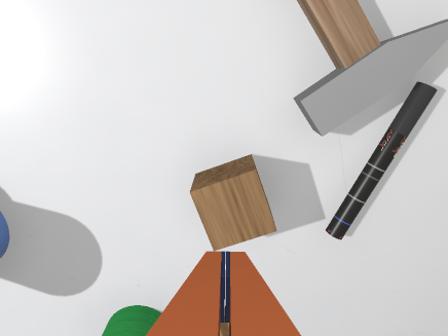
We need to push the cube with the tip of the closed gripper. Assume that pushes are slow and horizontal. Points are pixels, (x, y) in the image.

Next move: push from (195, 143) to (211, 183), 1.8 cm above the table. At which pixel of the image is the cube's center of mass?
(233, 200)

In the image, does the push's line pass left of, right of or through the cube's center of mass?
Left of it

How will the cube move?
It slides, and turns counterclockwise by about 10° (seen from above).
